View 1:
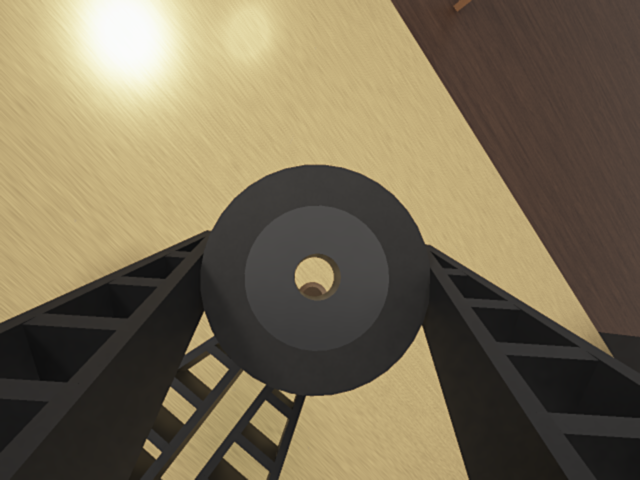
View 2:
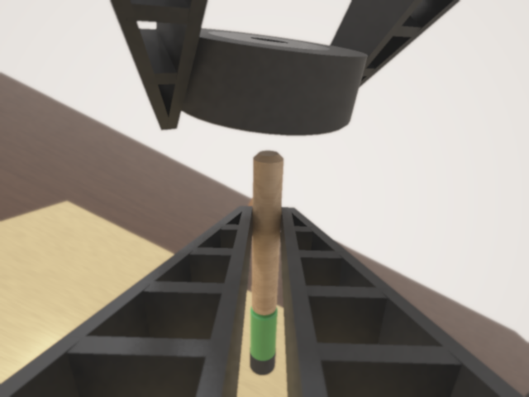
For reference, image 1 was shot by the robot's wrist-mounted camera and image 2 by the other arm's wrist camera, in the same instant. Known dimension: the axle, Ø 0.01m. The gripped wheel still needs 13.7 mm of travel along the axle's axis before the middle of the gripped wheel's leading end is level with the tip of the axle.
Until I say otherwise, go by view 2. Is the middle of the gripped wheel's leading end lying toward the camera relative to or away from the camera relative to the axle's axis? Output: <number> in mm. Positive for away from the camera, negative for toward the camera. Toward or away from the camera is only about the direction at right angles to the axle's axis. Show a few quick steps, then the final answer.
Leading end at [261, 106], axle at [268, 153]
Gap along the axis ≈ 13.7 mm
Pushed straight on, it lands at [261, 149]
Its miss has a component of 3.4 px away from the camera
Scale that way ≈ 0.88 px/mm
Offset = 3.4 / 0.88 = 3.9 mm
Answer: 3.9
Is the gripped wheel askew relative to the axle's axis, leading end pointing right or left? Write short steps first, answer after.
Leading end at [261, 106]
10 mm back along its center line: [265, 72]
If it were straight, that would be at [262, 71]
The difference has a component of 3.4 px right
At about 3.38 px/mm, that's 3.4 / 3.38 = 1.0 mm
Its tail end leans asin(1.0 / 10) = 6° that way, so its leading end points left
Answer: left
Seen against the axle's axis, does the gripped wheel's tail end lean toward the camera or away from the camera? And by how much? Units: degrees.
5 degrees toward
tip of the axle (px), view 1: [312, 297]
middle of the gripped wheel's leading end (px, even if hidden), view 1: [314, 276]
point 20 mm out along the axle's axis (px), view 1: [313, 291]
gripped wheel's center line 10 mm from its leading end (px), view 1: [315, 276]
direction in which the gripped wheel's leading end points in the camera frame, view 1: [-0.06, 0.10, 0.99]
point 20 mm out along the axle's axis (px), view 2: [270, 86]
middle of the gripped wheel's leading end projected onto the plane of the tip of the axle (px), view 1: [313, 282]
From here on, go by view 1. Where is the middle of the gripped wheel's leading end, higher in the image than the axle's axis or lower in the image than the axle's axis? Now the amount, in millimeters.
4.6 mm higher
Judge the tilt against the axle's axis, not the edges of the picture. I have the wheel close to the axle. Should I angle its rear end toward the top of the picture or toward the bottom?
Top
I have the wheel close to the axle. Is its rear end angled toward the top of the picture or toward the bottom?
Bottom
